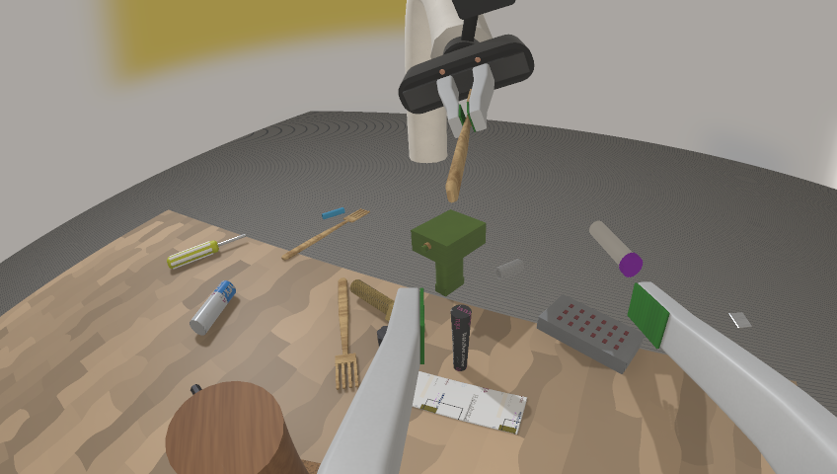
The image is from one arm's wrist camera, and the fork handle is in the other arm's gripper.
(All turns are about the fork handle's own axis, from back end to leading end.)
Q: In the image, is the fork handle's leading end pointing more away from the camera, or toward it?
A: Toward
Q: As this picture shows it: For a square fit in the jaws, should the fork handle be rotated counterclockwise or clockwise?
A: Counterclockwise
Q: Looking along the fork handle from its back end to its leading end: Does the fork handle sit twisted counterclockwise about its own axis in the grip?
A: Yes
